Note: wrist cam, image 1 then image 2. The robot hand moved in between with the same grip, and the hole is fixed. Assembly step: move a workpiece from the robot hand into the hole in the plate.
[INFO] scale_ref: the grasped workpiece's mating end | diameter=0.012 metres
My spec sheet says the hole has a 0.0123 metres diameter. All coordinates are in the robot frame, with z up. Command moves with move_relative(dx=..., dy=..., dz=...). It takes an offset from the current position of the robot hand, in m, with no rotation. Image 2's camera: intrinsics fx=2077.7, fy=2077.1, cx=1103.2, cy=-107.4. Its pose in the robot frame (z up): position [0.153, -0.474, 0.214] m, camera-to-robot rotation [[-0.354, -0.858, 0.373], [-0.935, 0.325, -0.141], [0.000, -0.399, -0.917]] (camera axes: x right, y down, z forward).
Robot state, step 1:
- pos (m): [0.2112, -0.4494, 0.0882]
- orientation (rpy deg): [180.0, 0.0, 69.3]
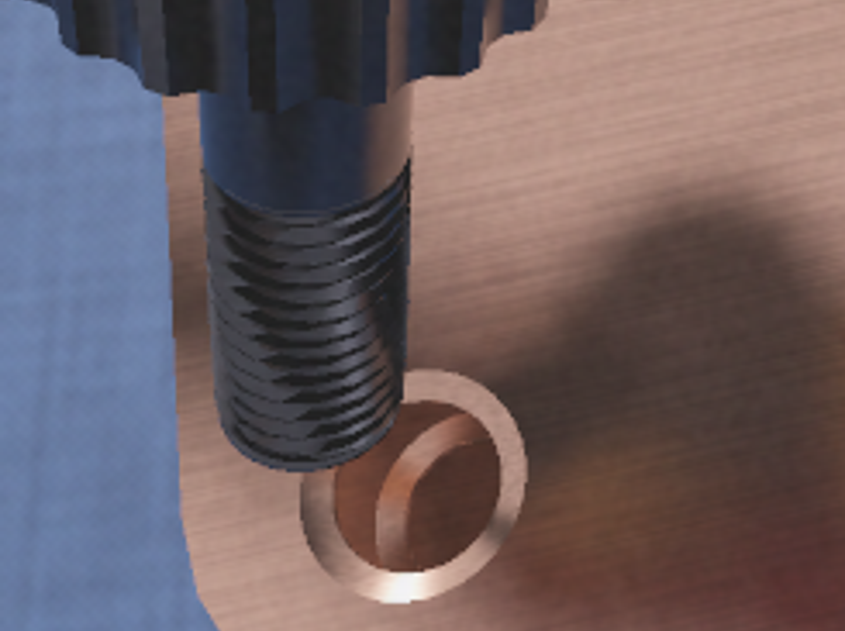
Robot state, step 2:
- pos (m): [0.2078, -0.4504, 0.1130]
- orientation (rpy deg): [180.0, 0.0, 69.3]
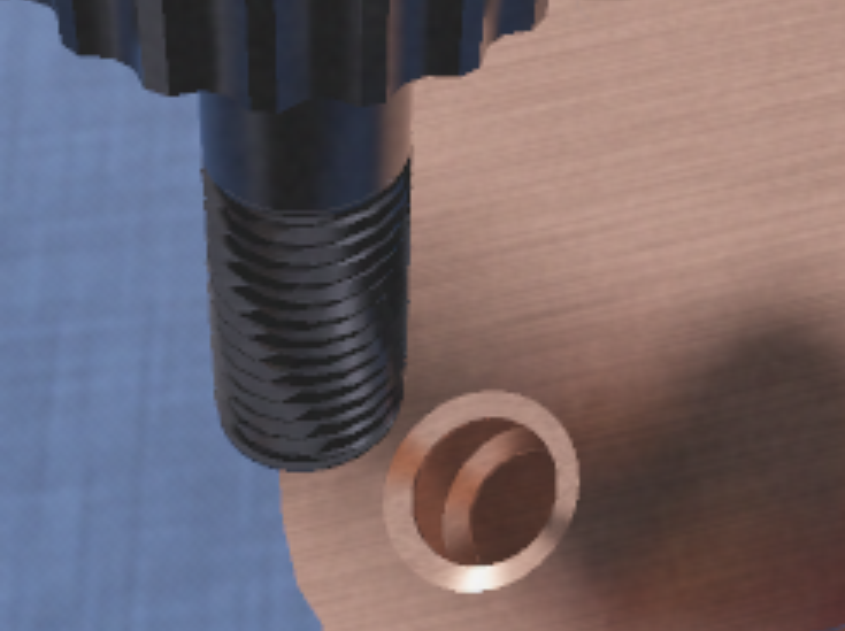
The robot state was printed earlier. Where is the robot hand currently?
[0.2078, -0.4504, 0.1130]
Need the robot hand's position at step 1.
[0.2112, -0.4494, 0.0882]
